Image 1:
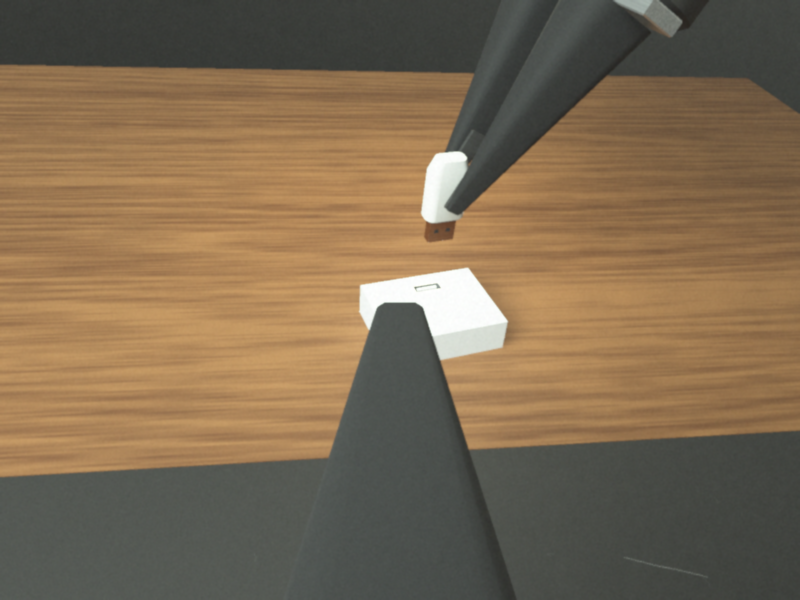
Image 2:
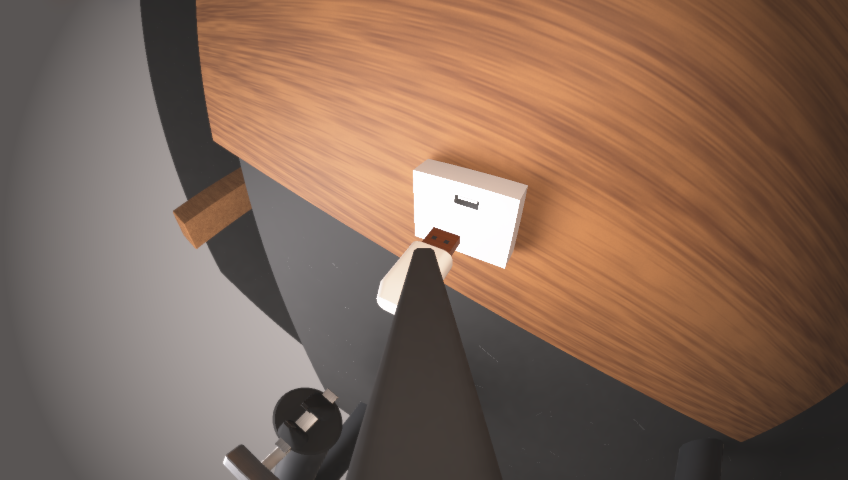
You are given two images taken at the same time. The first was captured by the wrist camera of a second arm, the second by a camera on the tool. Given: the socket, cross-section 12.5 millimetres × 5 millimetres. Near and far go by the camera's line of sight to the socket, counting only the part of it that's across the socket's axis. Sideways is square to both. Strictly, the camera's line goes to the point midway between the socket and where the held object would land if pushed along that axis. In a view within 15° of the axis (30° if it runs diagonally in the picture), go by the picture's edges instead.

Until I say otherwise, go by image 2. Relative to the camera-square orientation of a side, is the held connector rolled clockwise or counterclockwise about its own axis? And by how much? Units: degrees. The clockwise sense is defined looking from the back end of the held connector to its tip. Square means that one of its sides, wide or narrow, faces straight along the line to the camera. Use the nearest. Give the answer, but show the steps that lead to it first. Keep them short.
Across its tip, its midline runs from (433,230) to (460,239)
Square to the camera, that would run from (434,226) to (458,243)
So it's rolled about 25° counterclockwise
Final answer: counterclockwise, 25°

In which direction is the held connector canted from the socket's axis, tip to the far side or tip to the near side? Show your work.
If it were straight, the held connector would be seen about 46° from end-on
It's seen about 49° from end-on
Its back end leans 49 - 46 = 3° to the far side, so its tip points to the near side
Final answer: near side
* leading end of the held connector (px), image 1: (438,238)
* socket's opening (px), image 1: (427,287)
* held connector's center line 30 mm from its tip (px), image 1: (447,178)
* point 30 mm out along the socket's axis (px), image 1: (433,231)
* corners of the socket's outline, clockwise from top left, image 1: (412,286), (437,282), (442,288), (416,292)
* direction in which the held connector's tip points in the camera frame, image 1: [-0.09, 0.75, 0.66]
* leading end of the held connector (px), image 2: (446,234)
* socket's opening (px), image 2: (466,202)
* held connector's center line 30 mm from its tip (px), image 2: (407,288)
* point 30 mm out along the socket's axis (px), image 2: (436,238)
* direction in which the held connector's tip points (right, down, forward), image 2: [0.49, -0.62, 0.61]
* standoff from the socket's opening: 26.0 mm
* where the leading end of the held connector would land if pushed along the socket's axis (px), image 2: (471,203)
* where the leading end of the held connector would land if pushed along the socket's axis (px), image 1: (433,286)

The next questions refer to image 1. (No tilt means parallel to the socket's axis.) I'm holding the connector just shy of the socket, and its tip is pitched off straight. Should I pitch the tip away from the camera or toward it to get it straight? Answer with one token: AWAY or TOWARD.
TOWARD
